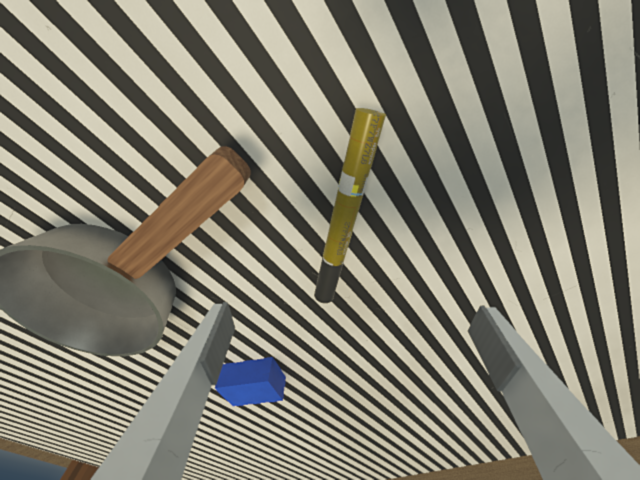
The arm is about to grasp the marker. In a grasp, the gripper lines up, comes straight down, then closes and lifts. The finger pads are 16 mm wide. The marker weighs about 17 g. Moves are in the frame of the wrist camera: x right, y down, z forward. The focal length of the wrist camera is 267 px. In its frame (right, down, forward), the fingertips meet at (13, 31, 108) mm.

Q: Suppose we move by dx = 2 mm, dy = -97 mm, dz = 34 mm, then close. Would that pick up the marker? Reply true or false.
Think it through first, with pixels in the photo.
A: Open fingertips: (255, 116) and (438, 115)
Their height above the table: 7 mm
Way in: clear.
The fingers overlap it by 10 mm from their tips.
Width at the pads: 16 mm
Once gripped, the pads press on it head-on.
Weight: about 17 g
Center of mass: (342, 224), 67 mm horizontally from the middle of where it's gripped
The pads can hold that.
Answer: true
